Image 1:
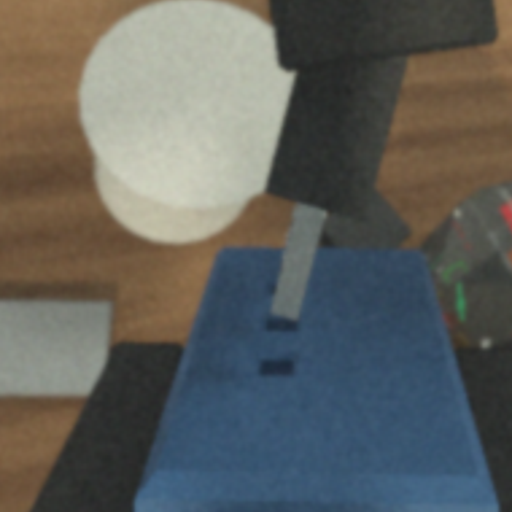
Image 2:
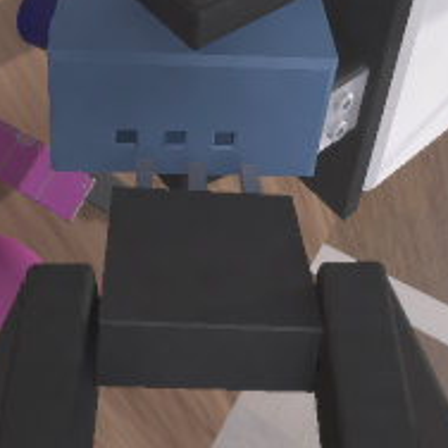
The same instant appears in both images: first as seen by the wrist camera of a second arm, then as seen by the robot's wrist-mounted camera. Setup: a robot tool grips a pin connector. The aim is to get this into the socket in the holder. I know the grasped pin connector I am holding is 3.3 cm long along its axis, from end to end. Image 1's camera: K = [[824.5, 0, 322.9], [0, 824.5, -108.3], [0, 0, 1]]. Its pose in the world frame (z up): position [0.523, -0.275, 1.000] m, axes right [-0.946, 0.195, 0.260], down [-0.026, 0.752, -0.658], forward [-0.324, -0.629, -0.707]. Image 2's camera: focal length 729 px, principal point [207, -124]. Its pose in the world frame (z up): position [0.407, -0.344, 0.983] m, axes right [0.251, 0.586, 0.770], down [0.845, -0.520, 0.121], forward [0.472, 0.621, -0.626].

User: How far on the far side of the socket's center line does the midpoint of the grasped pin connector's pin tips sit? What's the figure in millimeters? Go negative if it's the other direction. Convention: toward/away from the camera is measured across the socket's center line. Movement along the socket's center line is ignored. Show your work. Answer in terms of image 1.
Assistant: Image 1: leading end at [291, 273], socket at [281, 321]
Image 2: leading end at [196, 167], socket at [175, 139]
Let g be the gap along the axis, d the offset away from image 1's camera, and s the offset to the right in image 1
s ≈ 1.0 mm
In image 1 it looks 4.3 mm out along the axis: 0.9 g + 0.43 d = 4.3
In image 2 it looks 3.3 mm across the axis (right is positive): -1.0 d + 0.02 s = 3.3
Solving: g = 6.3 mm, d = -3.3 mm
Final answer: -3.3
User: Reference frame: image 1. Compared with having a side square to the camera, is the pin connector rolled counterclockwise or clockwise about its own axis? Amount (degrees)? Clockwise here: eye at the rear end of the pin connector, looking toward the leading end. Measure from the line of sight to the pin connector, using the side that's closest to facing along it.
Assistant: Counterclockwise, 2°
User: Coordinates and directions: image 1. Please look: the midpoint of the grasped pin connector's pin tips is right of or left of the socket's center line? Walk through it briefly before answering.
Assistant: Leading end at [291, 273], socket at [281, 321]
Gap along the axis ≈ 6.3 mm
Pushed straight in, it lands at [290, 337]
Its miss has a component of 9.8 px right
Scale that way ≈ 9.92 px/mm
Offset = 9.8 / 9.92 = 1.0 mm
Final answer: Right
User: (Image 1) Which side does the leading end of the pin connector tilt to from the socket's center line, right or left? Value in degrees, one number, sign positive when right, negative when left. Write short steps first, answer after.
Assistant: Leading end at [291, 273]
20 mm back along its center line: [343, 76]
If it were straight, that would be at [295, 70]
The difference has a component of 48.7 px right
At about 9.99 px/mm, that's 48.7 / 9.99 = 4.9 mm
Its rear end leans asin(4.9 / 20) = 14° that way, so its leading end points left
Final answer: -14
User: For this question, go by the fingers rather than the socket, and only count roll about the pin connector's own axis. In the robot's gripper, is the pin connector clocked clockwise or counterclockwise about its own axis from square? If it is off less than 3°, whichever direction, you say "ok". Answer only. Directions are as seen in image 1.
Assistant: Clockwise
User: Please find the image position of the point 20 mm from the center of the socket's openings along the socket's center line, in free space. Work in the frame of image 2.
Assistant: [175, 254]
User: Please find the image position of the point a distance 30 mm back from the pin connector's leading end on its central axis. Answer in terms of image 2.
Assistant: [207, 334]
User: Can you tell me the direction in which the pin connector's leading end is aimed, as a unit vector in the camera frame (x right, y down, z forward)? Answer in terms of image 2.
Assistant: [-0.06, -0.25, 0.97]
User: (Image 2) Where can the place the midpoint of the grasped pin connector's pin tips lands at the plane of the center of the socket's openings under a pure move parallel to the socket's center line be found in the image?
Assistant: [195, 135]
